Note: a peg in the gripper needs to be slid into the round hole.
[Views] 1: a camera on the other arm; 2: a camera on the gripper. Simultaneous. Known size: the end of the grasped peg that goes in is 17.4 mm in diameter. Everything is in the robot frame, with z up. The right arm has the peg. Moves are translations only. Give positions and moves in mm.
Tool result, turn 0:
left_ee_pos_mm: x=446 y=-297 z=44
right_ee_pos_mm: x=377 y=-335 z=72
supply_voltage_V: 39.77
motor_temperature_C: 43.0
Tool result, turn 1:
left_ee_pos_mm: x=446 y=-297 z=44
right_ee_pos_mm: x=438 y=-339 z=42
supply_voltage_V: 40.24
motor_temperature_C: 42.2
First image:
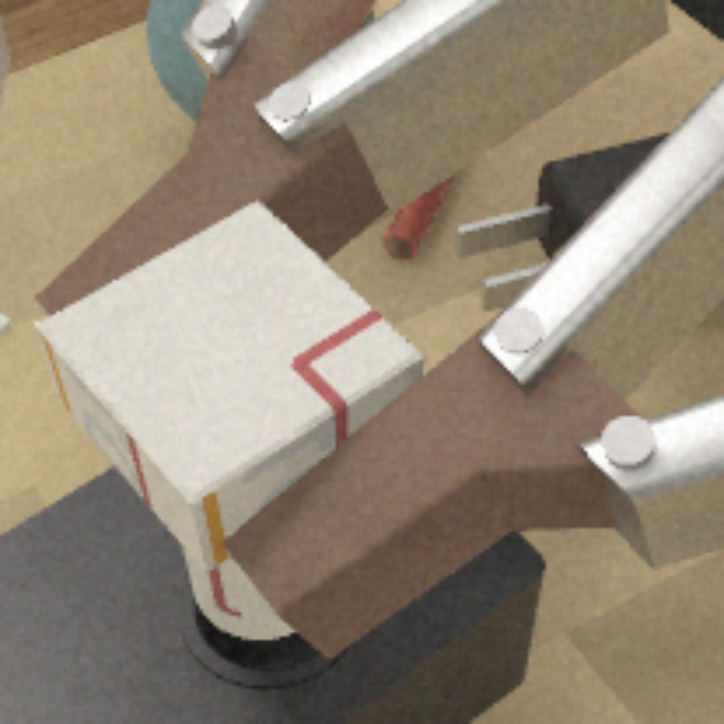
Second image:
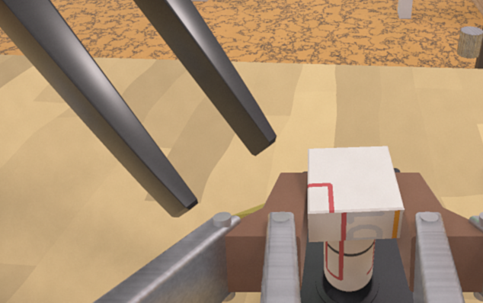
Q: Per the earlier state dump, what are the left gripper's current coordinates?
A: x=446 y=-297 z=44

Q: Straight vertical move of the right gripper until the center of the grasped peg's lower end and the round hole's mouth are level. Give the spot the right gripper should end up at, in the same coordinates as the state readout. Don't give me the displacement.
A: x=438 y=-339 z=37

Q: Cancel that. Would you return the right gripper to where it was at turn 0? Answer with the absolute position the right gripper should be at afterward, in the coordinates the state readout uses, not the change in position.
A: x=377 y=-335 z=72

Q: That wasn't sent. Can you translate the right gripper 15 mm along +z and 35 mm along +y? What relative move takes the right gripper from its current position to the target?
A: x=0 y=35 z=15

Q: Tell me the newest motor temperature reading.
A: 42.2 C
